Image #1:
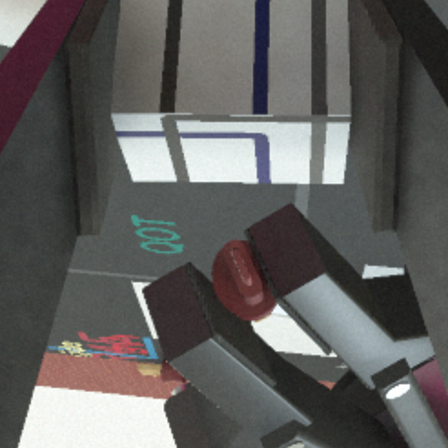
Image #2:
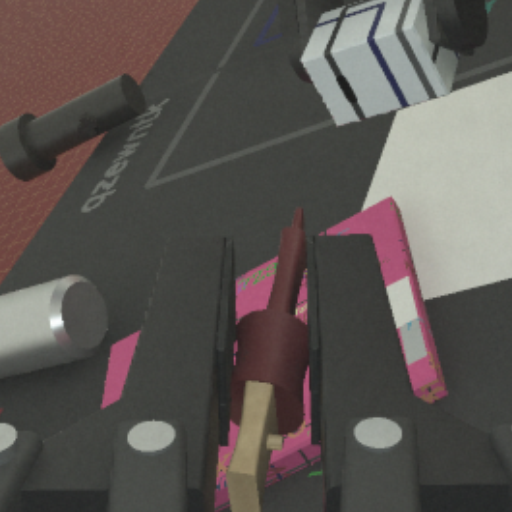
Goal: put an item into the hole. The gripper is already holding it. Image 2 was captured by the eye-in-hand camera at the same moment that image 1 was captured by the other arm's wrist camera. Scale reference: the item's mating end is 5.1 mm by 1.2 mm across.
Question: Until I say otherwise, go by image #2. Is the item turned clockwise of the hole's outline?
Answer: Yes.
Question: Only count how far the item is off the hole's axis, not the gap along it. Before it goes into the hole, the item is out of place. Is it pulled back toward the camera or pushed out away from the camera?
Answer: Pulled back
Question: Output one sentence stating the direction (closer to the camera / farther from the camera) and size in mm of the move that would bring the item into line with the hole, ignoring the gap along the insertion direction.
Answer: Move it 5 mm farther from the camera.
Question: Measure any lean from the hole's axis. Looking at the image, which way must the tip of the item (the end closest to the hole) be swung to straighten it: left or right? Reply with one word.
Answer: right
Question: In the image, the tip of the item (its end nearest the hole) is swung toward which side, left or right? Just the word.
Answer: left
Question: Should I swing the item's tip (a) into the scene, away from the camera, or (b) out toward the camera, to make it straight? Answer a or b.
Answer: a
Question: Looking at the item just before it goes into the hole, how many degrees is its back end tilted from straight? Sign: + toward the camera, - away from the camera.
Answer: -9°
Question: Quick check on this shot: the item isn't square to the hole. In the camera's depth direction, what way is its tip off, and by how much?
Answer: Toward the camera, 9°
